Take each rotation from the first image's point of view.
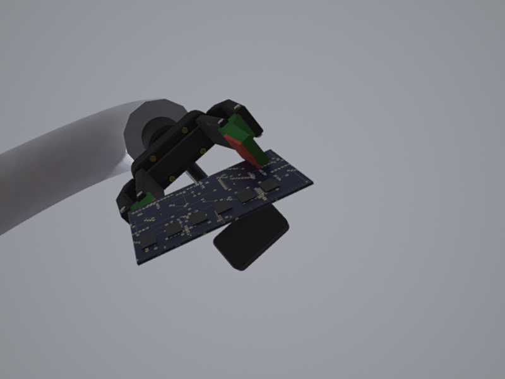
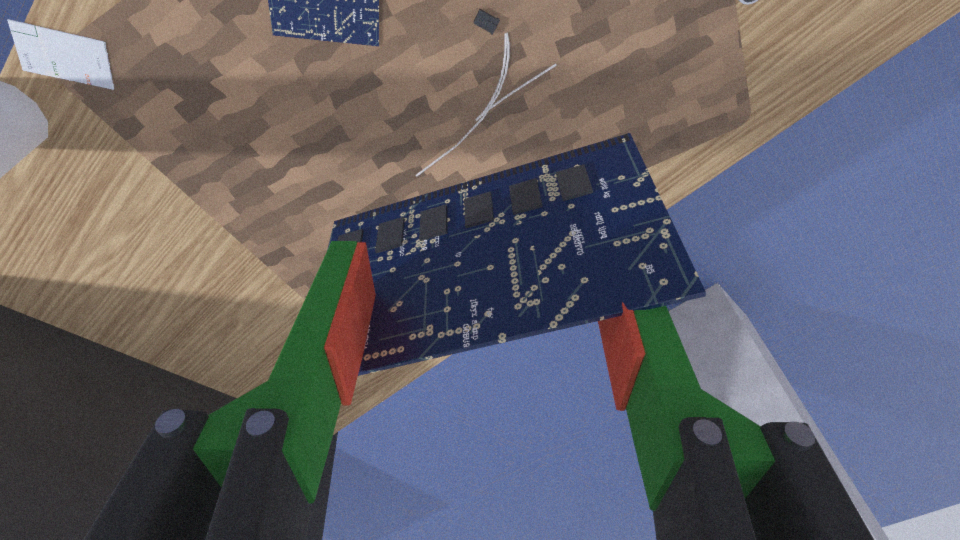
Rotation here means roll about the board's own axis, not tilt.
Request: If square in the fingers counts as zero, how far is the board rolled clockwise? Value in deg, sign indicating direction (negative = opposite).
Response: 18
